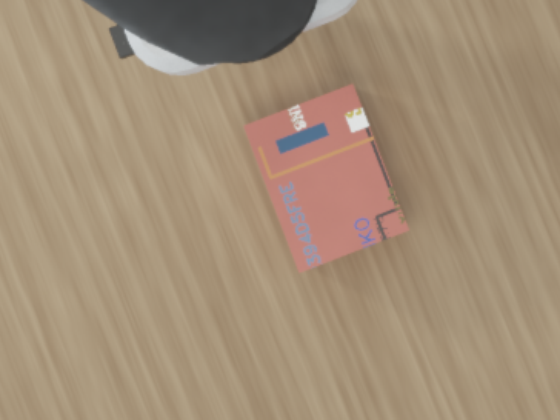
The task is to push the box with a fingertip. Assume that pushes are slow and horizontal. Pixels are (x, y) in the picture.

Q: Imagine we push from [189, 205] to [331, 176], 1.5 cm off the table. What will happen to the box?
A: It slides along with almost no turn.
